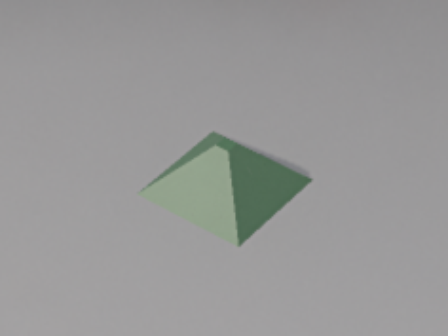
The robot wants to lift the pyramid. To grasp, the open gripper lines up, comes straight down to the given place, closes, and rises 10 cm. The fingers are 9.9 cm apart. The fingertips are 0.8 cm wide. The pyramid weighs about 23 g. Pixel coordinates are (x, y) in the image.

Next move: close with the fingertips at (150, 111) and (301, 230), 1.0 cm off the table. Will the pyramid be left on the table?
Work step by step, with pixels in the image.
Way in: clear.
The fingers overlap it by 1.3 cm from their tips.
They meet a corner or a slope.
That's too steep for friction to hold.
Answer: Yes.
